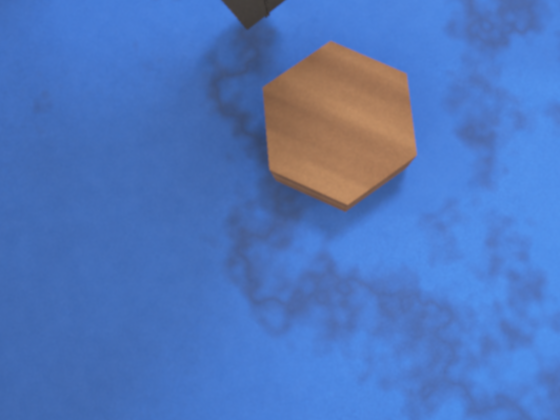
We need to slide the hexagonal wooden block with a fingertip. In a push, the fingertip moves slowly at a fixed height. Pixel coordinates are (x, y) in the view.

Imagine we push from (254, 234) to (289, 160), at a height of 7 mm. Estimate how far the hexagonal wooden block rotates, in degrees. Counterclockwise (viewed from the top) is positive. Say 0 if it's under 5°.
-23
